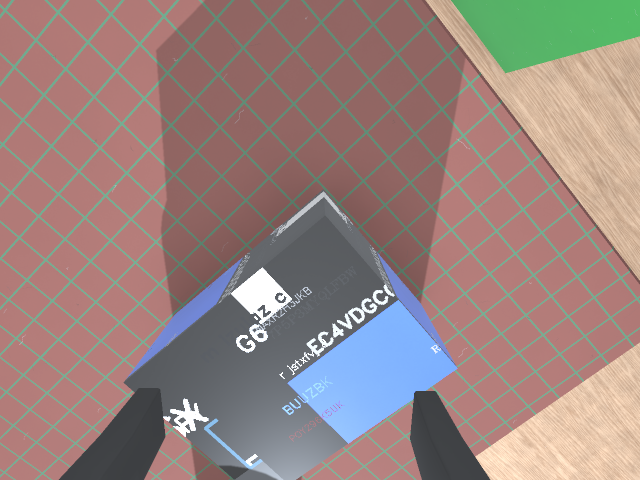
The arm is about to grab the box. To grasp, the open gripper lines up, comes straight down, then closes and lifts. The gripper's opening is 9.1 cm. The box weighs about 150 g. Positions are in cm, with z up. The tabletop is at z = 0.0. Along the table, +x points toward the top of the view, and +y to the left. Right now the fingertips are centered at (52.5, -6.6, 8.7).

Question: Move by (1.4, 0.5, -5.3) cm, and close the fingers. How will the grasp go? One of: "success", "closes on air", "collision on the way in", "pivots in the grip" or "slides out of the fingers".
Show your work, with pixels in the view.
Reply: Open fingertips: (190, 313) and (379, 316)
Their height above the table: 3.4 cm
Way in: a finger hits the box at (387, 369).
Answer: collision on the way in
